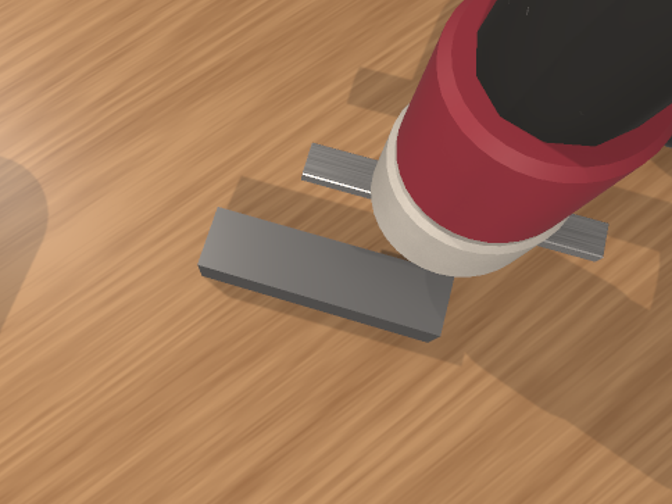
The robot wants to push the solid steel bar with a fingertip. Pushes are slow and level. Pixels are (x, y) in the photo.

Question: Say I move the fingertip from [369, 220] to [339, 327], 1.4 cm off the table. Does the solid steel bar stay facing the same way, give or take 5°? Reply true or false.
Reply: false
